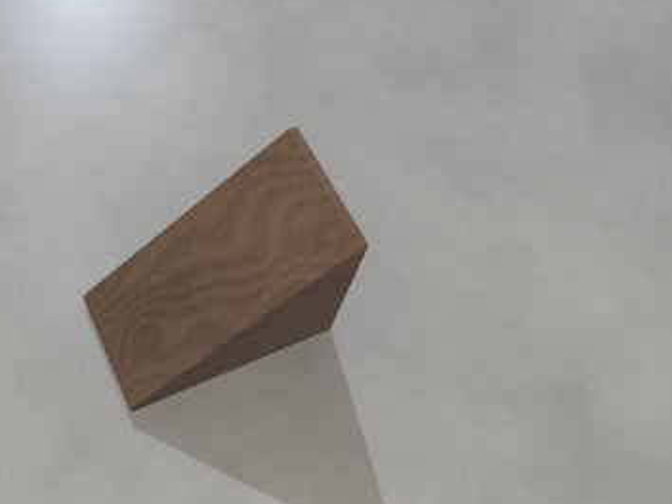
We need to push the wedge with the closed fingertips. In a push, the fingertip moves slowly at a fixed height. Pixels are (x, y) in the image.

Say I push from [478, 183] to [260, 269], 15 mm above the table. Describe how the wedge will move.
It slides along with almost no turn.
